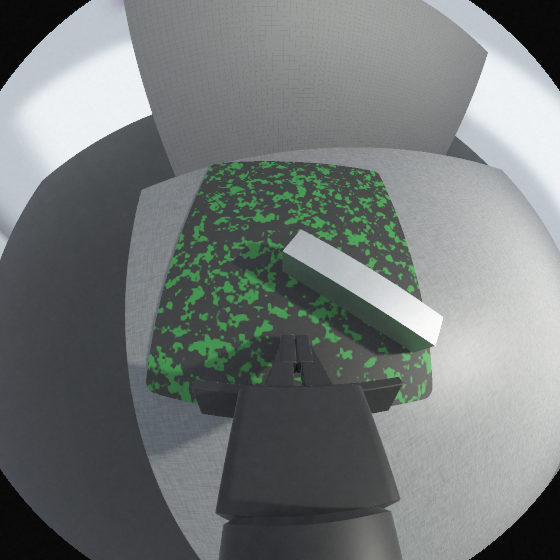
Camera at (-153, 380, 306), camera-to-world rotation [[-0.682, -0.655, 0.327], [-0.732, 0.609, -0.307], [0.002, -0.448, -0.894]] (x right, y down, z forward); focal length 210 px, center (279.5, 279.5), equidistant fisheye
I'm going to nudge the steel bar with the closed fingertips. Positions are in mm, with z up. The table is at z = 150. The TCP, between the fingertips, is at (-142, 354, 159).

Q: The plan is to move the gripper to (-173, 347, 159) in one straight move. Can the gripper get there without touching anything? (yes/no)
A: yes

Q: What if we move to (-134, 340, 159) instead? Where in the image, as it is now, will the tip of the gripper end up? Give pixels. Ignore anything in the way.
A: (301, 319)
